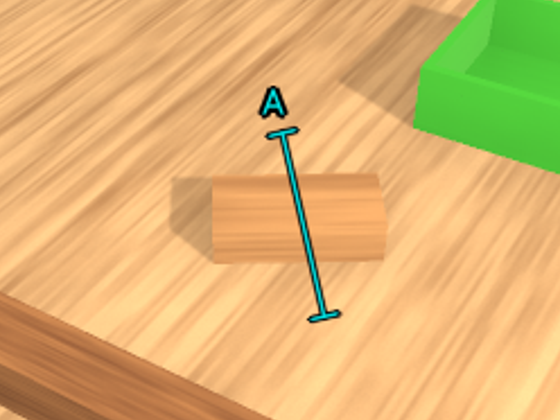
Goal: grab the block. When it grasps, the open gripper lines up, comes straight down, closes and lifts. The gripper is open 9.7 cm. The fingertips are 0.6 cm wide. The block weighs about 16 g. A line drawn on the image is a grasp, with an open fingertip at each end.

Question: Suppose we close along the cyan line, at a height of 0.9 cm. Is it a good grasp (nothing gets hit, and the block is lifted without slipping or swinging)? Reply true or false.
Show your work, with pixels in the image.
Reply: Open fingertips: (282, 133) and (324, 316)
Way in: clear.
The fingers overlap it by 0.7 cm from their tips.
Width at the pads: 2.9 cm
Once gripped, the pads press on it about 5° from head-on.
Weight: about 16 g
Center of mass: (296, 217), 0.2 cm horizontally from the middle of where it's gripped
The pads can hold that.
Answer: true
